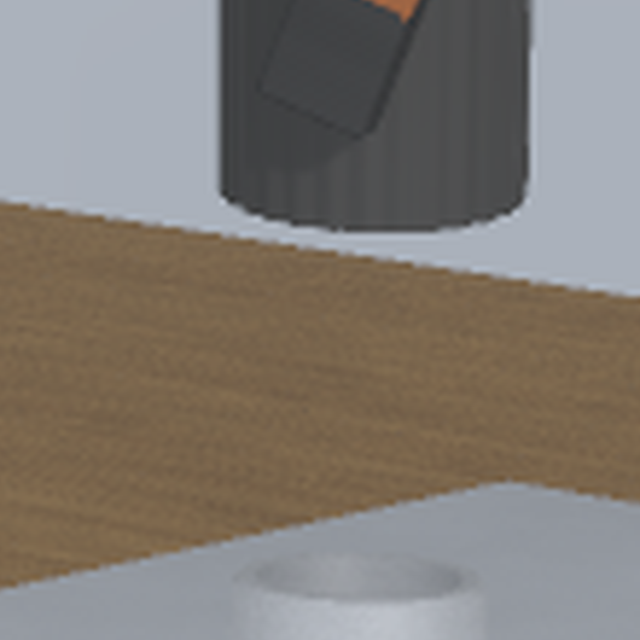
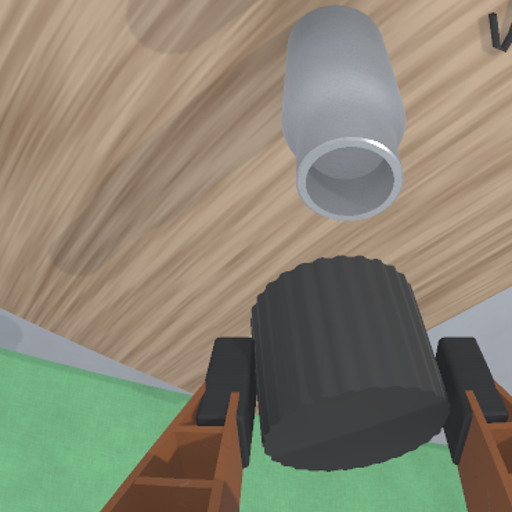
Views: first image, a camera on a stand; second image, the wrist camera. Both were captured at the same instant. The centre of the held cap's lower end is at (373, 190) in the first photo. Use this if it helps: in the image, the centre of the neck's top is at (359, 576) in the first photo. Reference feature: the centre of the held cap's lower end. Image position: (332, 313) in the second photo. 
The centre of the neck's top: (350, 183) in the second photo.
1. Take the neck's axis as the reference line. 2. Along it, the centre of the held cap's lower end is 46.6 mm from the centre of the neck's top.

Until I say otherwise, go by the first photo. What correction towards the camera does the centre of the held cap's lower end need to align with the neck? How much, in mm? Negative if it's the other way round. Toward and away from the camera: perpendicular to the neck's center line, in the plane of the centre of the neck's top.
6.5

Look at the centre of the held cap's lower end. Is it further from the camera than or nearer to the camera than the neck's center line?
Further

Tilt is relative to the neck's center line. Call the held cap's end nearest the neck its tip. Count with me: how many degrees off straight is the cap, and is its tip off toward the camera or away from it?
8 degrees, away from the camera.

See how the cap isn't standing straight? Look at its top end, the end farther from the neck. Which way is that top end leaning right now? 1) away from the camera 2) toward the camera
2
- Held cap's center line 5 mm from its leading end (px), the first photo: (373, 150)
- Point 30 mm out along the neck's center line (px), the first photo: (364, 334)
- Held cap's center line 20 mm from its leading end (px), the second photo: (348, 389)
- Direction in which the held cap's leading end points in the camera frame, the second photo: [-0.14, -0.80, 0.59]
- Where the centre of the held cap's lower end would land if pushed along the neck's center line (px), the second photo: (327, 185)
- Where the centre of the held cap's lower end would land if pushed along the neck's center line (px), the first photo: (365, 566)

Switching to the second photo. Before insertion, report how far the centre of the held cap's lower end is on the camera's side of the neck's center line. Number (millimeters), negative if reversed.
-0.2
